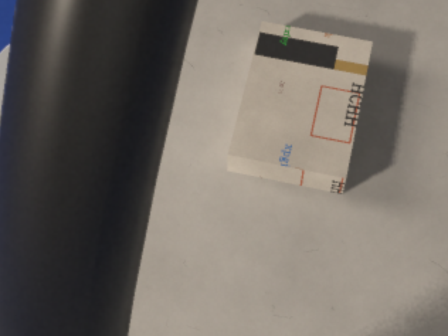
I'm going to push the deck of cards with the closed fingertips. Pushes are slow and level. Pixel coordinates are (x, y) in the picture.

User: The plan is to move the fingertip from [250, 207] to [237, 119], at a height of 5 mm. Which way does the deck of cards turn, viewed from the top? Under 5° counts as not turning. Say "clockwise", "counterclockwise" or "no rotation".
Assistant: clockwise
